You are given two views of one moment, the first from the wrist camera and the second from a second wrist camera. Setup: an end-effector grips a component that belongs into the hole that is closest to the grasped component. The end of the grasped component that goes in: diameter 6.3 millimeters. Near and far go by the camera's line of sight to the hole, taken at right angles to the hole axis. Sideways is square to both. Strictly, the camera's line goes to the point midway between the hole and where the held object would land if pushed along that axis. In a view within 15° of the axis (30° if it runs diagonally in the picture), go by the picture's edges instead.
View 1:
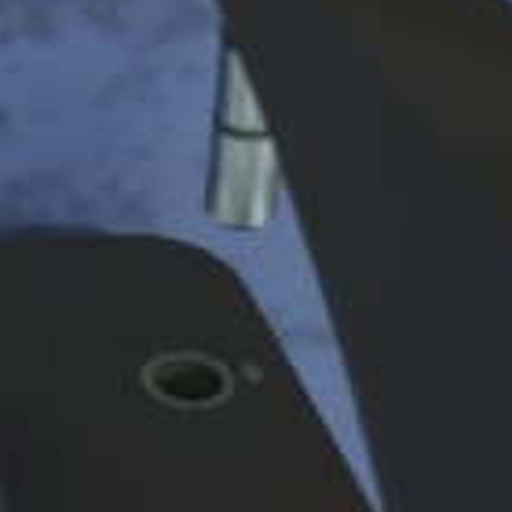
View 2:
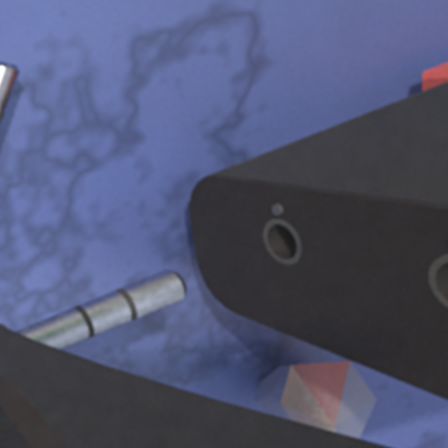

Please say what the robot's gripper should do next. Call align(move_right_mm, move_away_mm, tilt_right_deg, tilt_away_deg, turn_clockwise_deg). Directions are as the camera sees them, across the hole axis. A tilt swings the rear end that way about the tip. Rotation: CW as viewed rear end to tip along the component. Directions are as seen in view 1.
align(-1.8, 2.3, 3, 1, 0)

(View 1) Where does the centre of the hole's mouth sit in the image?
(188, 380)

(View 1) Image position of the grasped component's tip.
(239, 216)

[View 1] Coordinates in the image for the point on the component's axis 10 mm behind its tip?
(251, 111)

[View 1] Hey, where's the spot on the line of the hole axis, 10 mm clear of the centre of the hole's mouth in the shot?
(205, 289)

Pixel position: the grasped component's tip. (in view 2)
(178, 283)

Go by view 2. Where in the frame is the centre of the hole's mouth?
(282, 241)

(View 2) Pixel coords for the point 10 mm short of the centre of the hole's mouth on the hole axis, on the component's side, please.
(222, 263)

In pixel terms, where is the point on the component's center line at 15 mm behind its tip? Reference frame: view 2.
(93, 317)

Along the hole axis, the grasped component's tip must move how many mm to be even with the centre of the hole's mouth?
19 mm

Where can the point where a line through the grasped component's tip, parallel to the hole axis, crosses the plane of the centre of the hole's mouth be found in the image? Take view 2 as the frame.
(294, 240)

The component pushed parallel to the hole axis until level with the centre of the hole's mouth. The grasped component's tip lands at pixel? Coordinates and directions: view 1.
(204, 398)

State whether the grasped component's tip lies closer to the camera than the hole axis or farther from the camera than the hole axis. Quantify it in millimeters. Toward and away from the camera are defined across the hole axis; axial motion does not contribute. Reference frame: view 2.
3 mm closer

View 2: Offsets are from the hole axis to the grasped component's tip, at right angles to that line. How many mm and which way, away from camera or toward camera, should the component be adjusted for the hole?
3 mm away from the camera.

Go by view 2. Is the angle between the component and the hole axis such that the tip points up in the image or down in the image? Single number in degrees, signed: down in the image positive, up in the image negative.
-2.5
